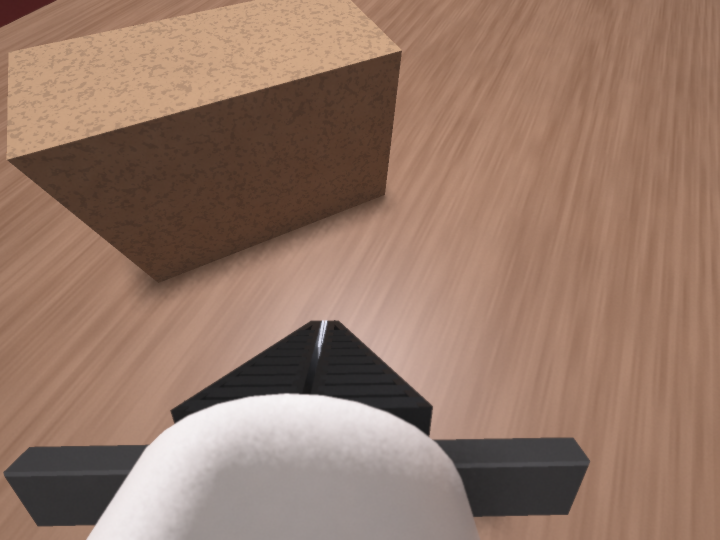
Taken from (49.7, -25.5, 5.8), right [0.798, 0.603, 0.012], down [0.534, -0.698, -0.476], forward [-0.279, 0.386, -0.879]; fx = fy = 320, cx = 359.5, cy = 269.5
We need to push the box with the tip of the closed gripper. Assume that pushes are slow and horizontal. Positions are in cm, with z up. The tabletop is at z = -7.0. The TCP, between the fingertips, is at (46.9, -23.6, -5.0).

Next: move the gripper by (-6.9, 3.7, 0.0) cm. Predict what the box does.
It slides along with almost no turn.

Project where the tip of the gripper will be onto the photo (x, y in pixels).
(260, 180)

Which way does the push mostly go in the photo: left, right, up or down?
up

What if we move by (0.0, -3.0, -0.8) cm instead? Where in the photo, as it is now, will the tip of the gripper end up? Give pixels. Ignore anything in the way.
(269, 415)

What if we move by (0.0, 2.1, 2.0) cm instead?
(363, 266)
